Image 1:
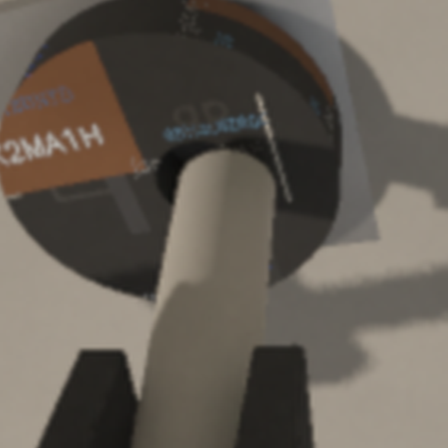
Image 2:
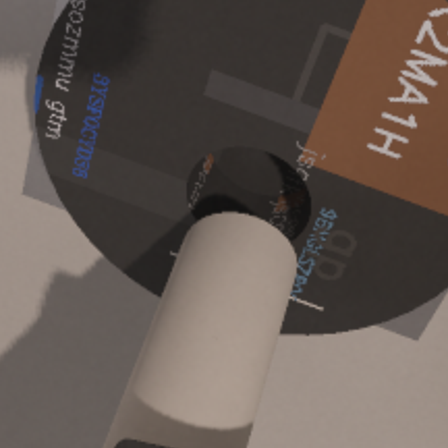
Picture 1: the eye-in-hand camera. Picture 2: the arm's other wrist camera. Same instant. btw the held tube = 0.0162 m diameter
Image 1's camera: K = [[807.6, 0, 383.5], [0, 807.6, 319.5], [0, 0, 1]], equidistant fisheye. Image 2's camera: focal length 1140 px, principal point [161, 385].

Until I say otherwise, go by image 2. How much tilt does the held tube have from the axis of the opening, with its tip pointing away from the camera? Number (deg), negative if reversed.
-1.2
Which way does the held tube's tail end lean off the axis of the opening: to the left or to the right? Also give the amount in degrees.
0.4° right
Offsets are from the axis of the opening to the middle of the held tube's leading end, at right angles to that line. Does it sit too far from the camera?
Yes.
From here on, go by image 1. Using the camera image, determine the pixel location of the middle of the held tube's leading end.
[227, 188]
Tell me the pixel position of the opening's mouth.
[202, 180]
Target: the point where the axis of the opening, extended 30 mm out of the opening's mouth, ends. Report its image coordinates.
[177, 308]
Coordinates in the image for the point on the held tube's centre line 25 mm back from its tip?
[212, 298]
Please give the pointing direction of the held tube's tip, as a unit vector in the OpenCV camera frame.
[-0.04, -0.76, 0.65]
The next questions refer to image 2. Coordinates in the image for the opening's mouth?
[248, 200]
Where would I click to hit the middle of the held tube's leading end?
[239, 259]
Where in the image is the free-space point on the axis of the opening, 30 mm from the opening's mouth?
[194, 350]
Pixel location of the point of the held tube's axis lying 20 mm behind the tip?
[204, 361]
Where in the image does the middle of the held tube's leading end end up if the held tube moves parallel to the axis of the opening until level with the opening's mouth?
[247, 234]
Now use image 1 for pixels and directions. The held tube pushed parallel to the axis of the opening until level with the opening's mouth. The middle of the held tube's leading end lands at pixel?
[231, 168]
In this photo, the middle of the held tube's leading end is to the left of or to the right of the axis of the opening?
Right
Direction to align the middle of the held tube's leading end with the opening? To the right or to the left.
Left
